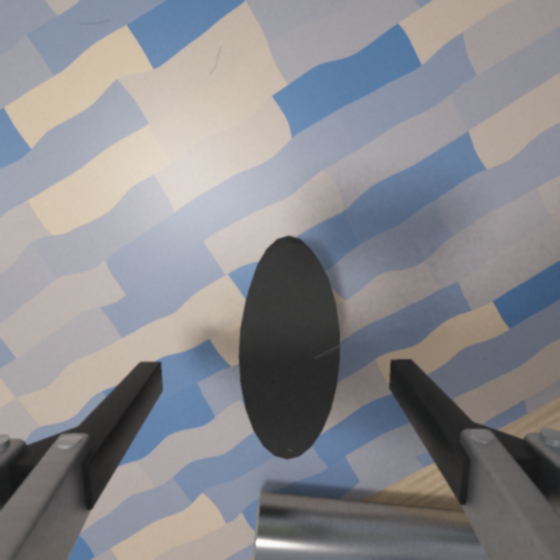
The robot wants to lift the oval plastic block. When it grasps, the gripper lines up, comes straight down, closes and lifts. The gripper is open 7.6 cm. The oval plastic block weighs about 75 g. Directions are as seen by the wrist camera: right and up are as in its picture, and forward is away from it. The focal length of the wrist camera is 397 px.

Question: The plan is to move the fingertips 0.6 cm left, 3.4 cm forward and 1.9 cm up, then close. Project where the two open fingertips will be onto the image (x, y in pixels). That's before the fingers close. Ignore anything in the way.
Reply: (171, 312) and (353, 311)

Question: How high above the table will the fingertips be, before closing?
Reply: 1.4 cm

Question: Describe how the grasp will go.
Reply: It's held firmly, and lifts cleanly.
